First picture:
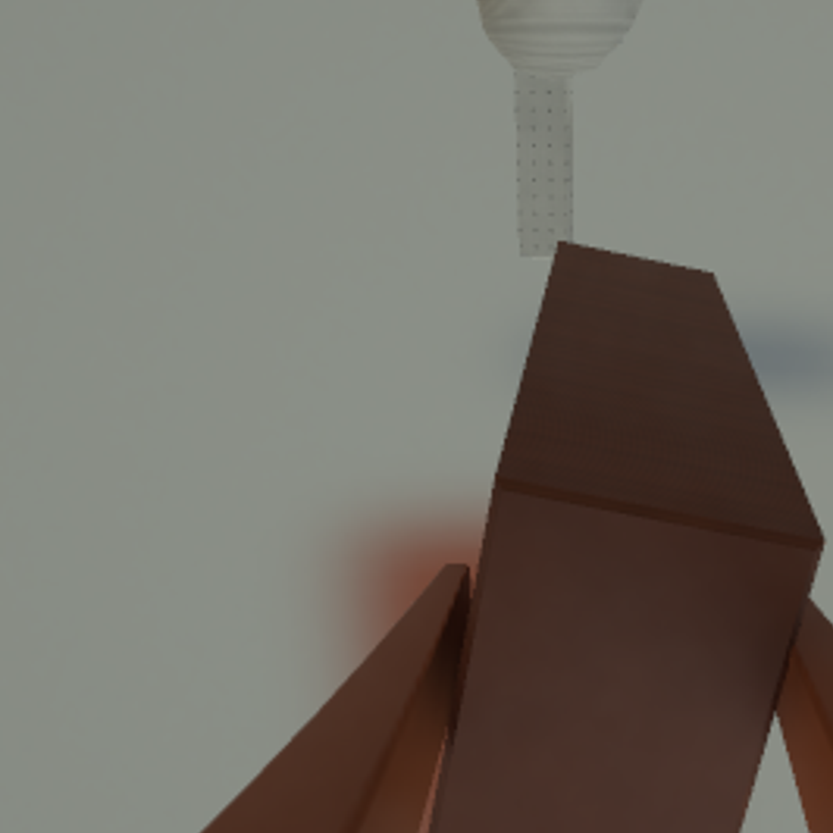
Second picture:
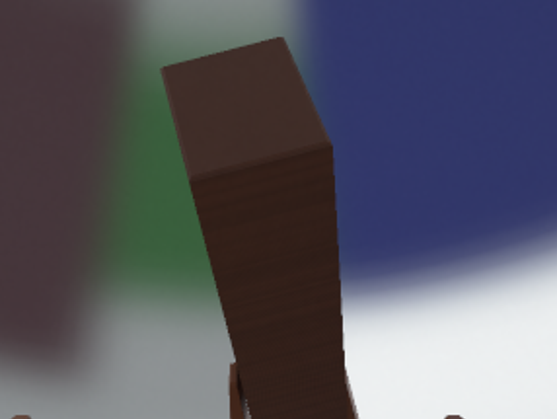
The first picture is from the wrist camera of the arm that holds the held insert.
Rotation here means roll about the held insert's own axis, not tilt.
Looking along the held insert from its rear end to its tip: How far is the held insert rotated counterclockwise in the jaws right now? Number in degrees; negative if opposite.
-12
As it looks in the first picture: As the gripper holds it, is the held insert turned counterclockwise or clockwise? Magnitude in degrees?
Clockwise, 12°
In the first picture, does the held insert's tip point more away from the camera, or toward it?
Away
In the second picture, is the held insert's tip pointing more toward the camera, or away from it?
Toward
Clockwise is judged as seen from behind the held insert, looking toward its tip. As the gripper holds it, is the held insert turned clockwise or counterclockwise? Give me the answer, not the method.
Clockwise
